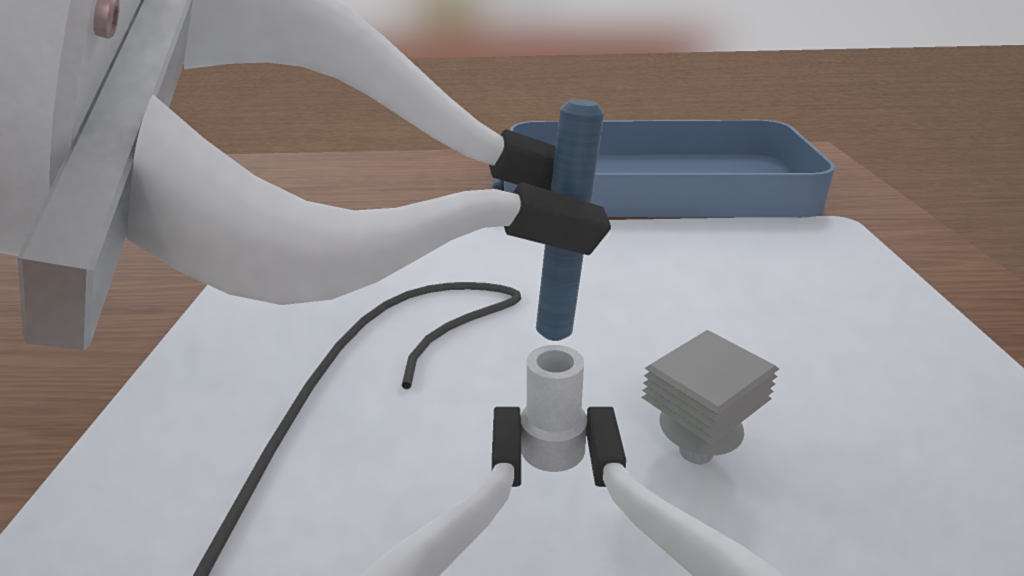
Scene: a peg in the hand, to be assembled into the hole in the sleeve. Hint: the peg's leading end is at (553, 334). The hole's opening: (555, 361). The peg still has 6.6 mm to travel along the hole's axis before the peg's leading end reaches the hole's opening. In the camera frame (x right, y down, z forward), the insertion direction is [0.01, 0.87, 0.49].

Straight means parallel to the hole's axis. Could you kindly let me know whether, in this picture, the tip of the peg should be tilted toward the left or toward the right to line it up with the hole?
The tip should be tilted toward the right.
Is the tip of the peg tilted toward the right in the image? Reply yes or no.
no
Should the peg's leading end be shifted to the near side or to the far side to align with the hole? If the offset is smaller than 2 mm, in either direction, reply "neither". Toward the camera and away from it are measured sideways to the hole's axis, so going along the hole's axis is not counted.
neither
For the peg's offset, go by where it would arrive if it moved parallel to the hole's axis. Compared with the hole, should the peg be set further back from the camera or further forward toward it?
Further forward
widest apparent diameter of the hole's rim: 38 px
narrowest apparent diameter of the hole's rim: 22 px
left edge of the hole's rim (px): (536, 360)
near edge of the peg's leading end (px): (553, 340)
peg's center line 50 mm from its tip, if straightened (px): (559, 112)
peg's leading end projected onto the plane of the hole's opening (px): (552, 358)
